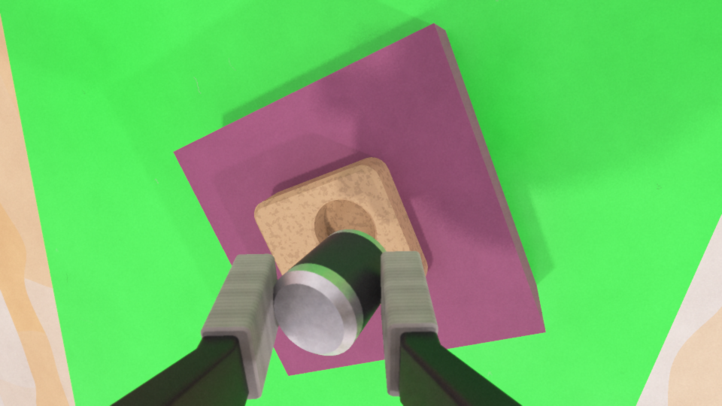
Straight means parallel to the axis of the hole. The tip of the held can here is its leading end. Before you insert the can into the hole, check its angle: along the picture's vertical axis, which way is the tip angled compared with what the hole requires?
Up
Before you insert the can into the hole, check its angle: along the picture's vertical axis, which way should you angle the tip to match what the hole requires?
Down
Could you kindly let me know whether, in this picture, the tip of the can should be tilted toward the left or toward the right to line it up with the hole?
The tip should be tilted toward the left.
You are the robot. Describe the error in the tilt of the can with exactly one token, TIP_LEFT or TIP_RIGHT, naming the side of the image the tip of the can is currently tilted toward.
TIP_RIGHT
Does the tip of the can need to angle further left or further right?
Further left
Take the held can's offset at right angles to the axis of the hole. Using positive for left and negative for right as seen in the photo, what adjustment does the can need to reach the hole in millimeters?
+15.5 mm
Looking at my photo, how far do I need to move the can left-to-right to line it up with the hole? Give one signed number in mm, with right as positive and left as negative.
-15.5 mm
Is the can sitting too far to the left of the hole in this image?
No
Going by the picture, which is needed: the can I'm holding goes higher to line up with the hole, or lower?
lower
